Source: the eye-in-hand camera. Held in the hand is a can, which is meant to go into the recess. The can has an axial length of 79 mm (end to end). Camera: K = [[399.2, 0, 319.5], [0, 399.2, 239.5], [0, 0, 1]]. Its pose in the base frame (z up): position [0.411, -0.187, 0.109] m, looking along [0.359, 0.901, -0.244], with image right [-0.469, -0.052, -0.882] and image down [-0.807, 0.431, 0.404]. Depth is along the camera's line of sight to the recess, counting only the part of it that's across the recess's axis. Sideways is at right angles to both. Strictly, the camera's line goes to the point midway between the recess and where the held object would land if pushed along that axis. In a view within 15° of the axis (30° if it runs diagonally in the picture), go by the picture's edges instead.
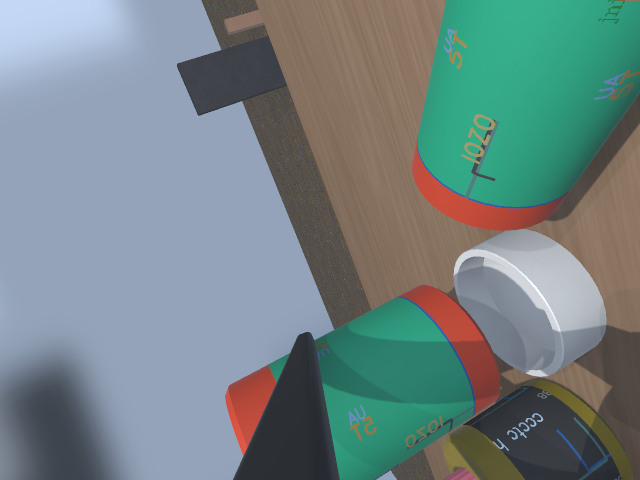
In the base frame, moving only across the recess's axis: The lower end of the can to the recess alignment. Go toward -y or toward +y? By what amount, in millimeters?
+y, 5.5 mm
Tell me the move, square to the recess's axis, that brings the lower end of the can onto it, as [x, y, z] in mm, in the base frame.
[0.3, 5.5, 0.0]
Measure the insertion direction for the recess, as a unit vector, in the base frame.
[0.00, 0.00, -1.00]
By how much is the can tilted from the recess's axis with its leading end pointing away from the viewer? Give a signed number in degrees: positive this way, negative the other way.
0
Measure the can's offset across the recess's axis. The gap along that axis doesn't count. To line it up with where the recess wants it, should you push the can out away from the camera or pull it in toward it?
Push out
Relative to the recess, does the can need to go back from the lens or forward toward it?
Back from the lens, 5.5 mm.
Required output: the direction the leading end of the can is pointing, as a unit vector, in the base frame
[0.00, 0.01, -1.00]
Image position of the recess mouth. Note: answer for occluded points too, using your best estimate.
(500, 312)
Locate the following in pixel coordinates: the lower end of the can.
(454, 340)
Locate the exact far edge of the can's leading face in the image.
(436, 351)
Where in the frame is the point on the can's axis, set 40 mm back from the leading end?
(359, 395)
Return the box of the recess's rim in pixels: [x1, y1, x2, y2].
[457, 256, 555, 370]
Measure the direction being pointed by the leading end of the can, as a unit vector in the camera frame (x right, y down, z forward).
[0.88, -0.40, 0.25]
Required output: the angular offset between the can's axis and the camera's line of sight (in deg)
66°
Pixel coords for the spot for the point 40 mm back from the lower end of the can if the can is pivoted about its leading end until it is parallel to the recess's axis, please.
(359, 395)
